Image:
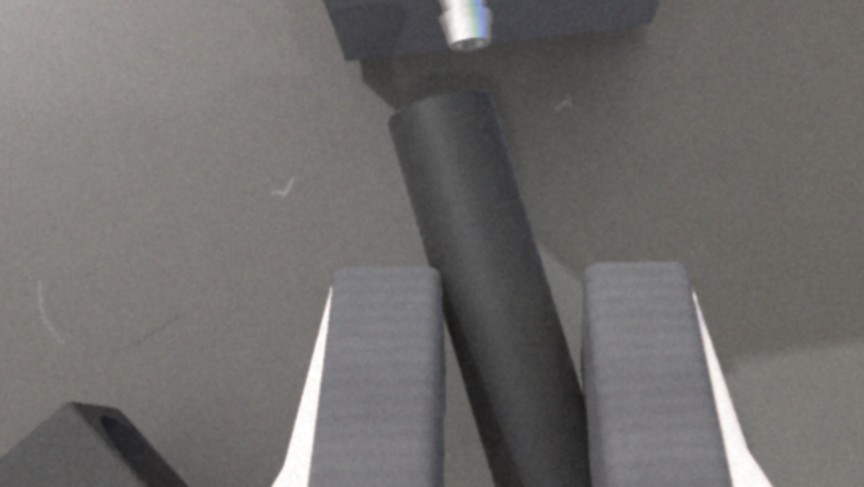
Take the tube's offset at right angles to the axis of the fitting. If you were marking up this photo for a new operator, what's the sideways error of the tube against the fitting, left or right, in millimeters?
Left, 3.9 mm
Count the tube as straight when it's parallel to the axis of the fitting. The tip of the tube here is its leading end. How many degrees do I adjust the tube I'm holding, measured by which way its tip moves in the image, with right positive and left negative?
8°
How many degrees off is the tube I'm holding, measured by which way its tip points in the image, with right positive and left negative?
-8°
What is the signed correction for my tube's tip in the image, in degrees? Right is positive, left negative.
8°
